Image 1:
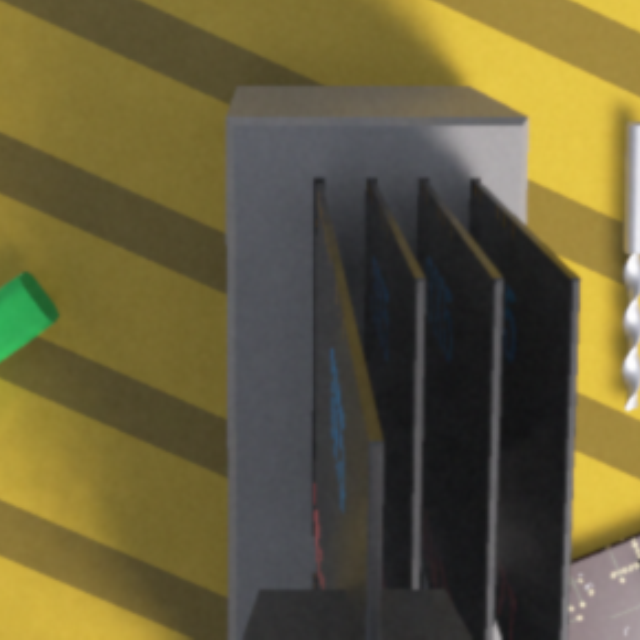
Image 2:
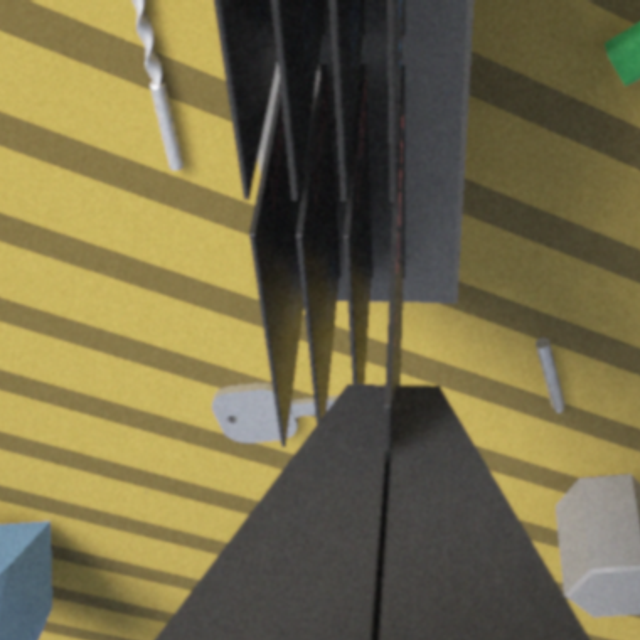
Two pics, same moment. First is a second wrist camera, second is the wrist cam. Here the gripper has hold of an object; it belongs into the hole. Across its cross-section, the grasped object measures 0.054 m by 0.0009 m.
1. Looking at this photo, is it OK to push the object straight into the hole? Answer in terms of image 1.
Yes. It's lined up and straight, so slide it straight in.
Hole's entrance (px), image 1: (318,360)
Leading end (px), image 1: (318,364)
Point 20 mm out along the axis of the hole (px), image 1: (325,415)
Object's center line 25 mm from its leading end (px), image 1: (326,437)
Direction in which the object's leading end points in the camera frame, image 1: [0.00, -0.12, 0.99]
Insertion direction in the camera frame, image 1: [0.00, -0.12, 0.99]
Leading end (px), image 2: (401,186)
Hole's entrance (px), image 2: (401,182)
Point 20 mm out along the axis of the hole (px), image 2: (399,242)
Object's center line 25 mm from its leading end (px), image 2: (398,263)
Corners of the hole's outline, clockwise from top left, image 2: (396,68), (405,68), (405,276), (398,276)
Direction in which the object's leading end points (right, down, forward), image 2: [0.01, -0.75, 0.66]
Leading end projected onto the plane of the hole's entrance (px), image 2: (401,182)
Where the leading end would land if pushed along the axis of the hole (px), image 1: (318,360)

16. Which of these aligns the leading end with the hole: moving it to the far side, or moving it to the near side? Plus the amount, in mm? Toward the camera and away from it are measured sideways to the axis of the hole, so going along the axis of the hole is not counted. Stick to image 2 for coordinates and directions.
0 mm
